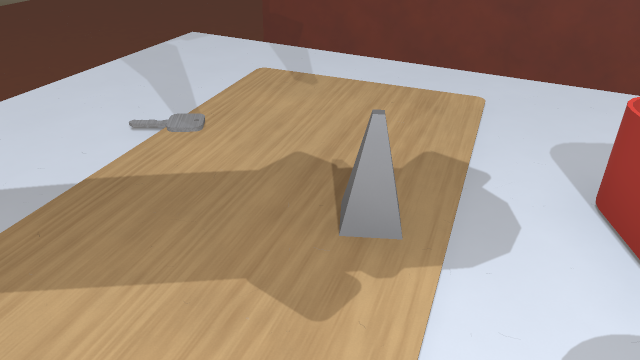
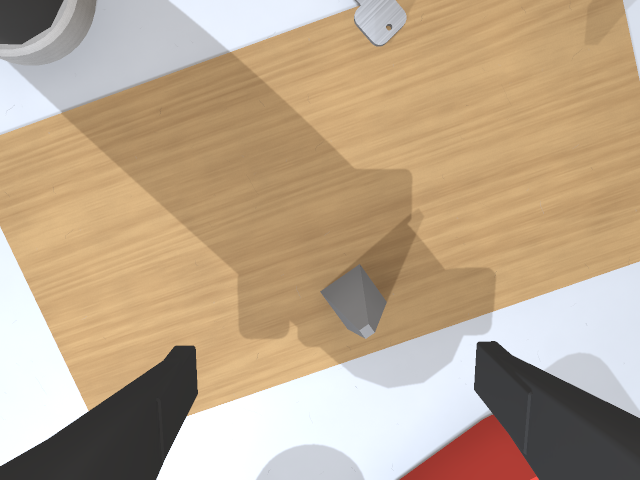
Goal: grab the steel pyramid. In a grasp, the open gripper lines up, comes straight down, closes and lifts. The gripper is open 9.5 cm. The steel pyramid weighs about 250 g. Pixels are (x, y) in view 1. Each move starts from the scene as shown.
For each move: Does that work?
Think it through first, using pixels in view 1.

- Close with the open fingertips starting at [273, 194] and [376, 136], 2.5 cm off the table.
Way in: clear.
Between the pads: nothing. They close 0.8 cm to the side of it.
Answer: No.

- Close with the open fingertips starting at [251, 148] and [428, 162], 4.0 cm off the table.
Way in: clear.
The fingers overlap it by 2.6 cm from their tips.
Width at the pads: 1.6 cm
Once gripped, the pads press on it about 10° from head-on.
Weight: about 250 g
Center of mass: [372, 190], 0.1 cm horizontally from the middle of where it's gripped
The pads can hold that.
Answer: Yes.
